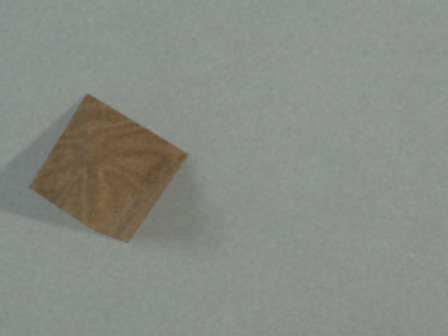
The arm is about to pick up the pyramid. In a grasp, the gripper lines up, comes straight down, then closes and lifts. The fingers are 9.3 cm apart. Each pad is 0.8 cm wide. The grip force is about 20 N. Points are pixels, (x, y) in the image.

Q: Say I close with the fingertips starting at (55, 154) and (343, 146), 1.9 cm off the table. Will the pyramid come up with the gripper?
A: No
